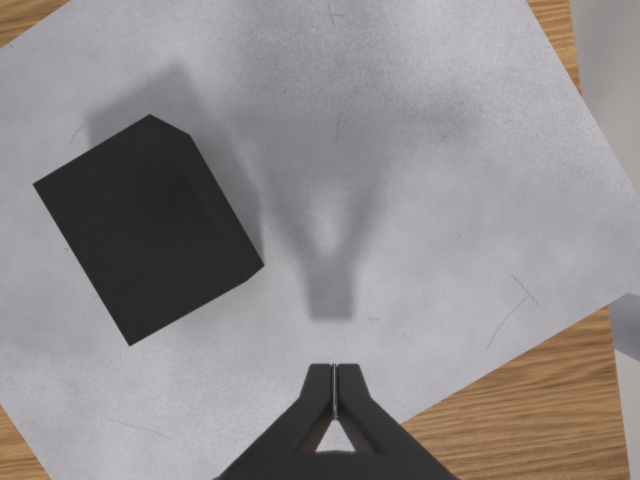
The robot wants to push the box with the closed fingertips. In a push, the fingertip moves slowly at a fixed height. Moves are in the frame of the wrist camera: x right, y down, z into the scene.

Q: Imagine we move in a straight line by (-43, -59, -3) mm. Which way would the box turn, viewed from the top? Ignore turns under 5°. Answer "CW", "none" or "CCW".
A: CCW
